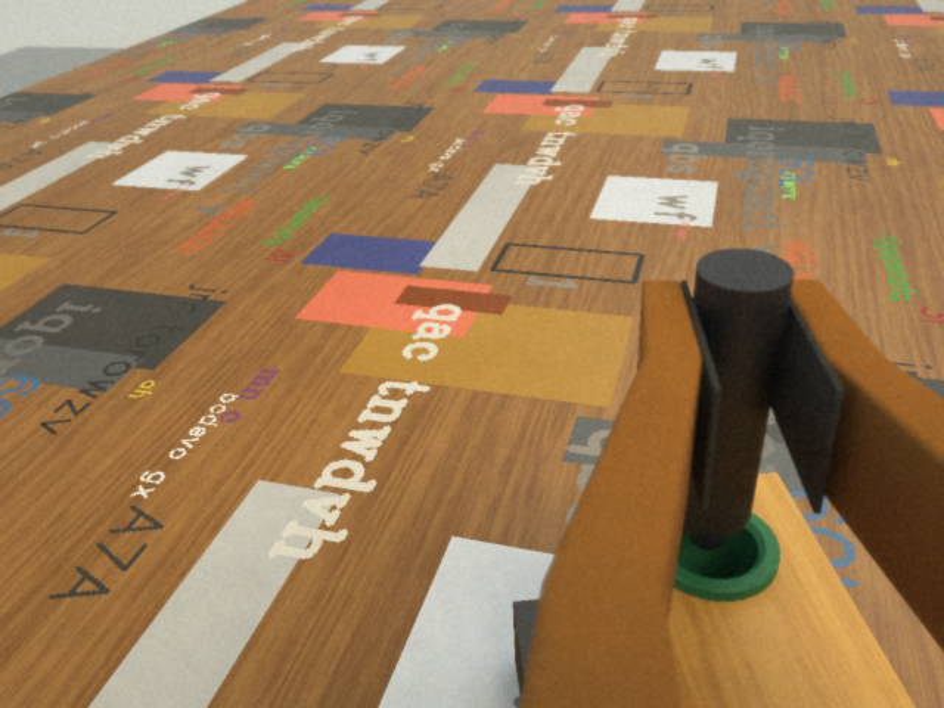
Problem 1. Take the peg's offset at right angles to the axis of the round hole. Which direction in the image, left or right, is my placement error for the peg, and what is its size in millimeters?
Left, 1.2 mm

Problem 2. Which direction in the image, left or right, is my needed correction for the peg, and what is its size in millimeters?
Right, 1.2 mm
